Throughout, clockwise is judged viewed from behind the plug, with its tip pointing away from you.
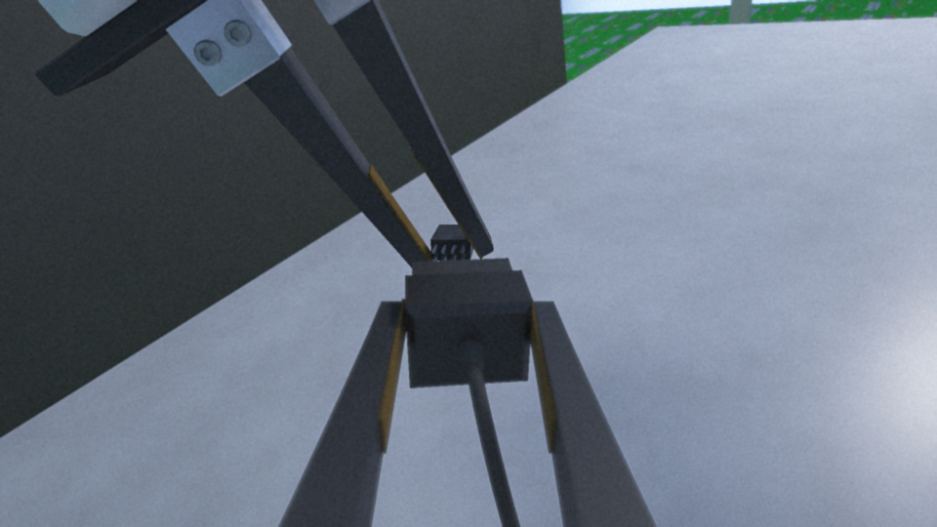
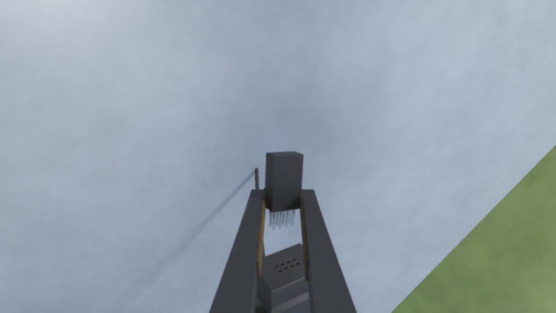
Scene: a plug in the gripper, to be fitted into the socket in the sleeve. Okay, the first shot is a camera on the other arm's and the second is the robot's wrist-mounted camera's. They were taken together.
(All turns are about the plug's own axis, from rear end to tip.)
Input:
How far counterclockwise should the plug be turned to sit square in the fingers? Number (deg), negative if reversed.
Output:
-28.5
